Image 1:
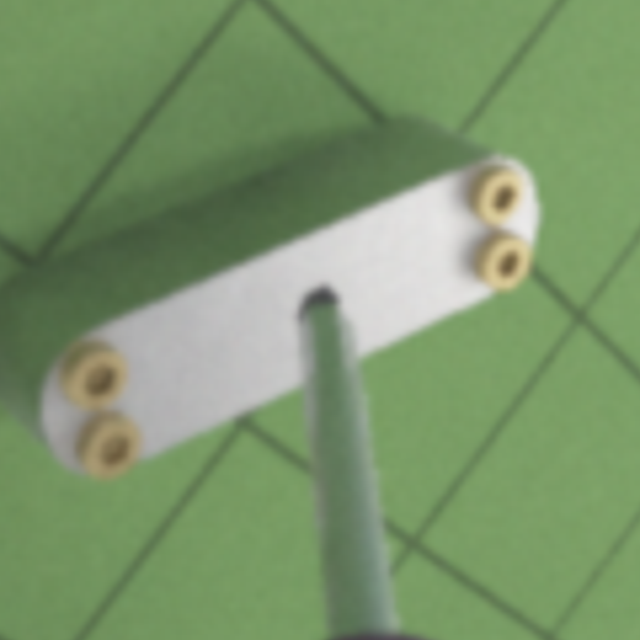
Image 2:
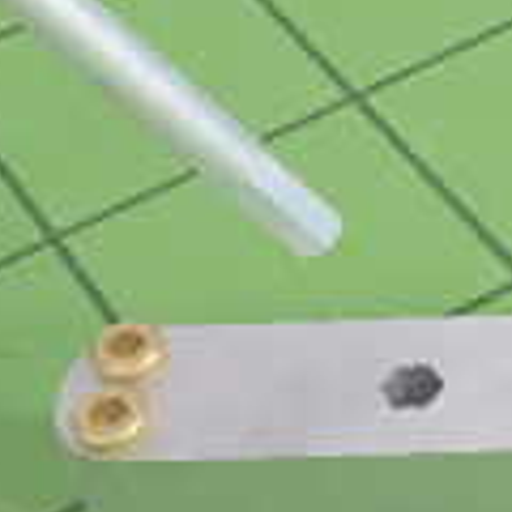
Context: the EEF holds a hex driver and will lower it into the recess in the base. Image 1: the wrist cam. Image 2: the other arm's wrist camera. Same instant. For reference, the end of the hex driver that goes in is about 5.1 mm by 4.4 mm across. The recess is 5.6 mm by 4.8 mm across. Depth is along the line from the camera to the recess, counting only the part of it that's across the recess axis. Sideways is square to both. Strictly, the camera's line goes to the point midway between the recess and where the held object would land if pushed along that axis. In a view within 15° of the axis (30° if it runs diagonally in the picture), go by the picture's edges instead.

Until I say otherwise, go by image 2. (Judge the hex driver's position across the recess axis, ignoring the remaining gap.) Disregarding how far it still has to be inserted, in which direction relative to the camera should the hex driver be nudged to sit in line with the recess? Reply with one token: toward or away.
toward
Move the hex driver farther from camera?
No
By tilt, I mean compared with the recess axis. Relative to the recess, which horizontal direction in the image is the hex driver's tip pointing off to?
Right
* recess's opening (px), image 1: (318, 308)
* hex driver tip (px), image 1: (325, 324)
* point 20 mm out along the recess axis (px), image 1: (444, 392)
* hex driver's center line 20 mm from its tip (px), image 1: (341, 462)
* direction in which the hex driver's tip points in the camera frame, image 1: [-0.13, -0.47, 0.87]
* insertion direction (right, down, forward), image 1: [-0.63, -0.31, 0.72]
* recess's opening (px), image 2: (412, 386)
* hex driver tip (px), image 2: (322, 237)
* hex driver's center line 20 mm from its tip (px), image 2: (151, 91)
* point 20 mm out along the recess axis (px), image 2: (373, 211)
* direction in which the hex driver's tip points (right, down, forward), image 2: [0.60, 0.57, 0.56]
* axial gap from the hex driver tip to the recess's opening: 11 mm
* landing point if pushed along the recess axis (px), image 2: (346, 335)
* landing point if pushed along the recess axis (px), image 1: (255, 277)
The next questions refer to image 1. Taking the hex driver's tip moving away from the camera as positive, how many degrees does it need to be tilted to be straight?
-19°
